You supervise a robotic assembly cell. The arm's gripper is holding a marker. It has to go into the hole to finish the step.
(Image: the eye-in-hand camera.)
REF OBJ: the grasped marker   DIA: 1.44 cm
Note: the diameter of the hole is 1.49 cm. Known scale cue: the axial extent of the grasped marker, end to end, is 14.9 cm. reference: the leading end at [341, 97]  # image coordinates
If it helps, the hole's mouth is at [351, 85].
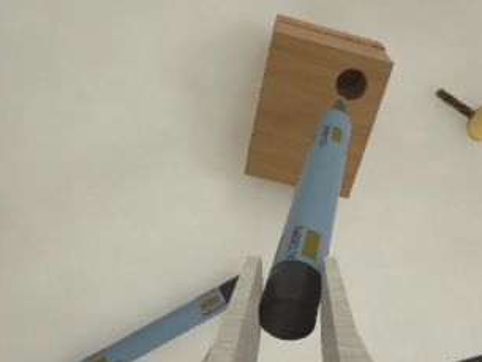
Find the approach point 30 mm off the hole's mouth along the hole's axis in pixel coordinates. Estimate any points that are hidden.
[357, 102]

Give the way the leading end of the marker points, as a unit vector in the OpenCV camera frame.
[0.16, -0.59, 0.79]

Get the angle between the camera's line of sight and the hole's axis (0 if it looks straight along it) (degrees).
14.4

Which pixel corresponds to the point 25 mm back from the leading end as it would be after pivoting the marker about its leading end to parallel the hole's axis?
[345, 112]

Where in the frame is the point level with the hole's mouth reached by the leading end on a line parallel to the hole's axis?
[341, 95]

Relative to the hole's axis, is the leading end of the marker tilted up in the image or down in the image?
Up

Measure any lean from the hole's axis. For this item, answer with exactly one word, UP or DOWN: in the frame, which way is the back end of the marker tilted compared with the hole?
DOWN

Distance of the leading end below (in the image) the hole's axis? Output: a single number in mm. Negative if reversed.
5

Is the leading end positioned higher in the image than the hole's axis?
No

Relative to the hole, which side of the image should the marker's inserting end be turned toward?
Left
